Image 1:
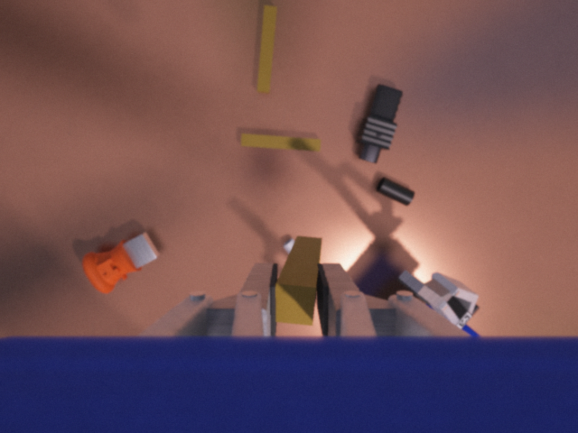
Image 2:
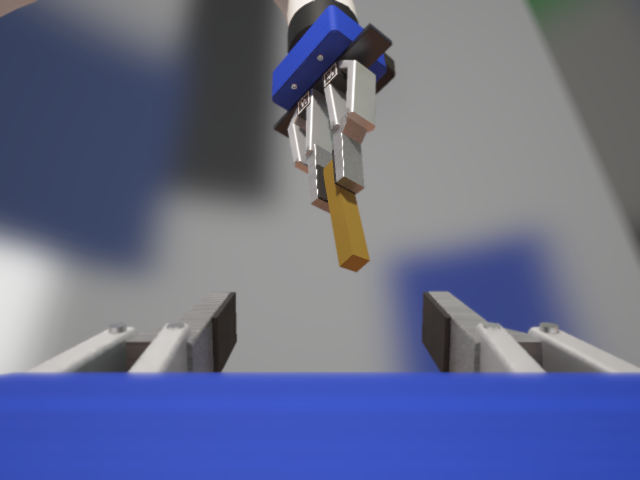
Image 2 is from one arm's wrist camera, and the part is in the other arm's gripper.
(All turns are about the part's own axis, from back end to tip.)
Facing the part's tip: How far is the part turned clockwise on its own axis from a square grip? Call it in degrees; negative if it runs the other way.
-4
